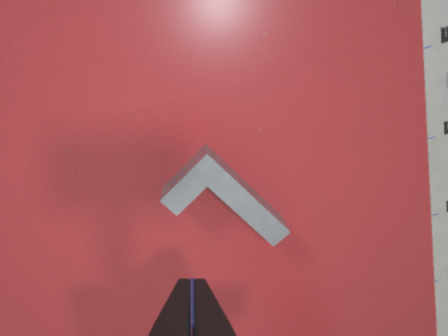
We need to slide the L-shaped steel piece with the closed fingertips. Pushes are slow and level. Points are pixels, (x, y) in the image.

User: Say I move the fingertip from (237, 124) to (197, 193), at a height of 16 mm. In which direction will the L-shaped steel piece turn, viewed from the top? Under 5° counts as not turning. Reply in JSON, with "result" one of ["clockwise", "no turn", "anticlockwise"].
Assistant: {"result": "anticlockwise"}

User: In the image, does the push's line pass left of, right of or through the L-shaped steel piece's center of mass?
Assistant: Left of it

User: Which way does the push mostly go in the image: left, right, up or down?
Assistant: down
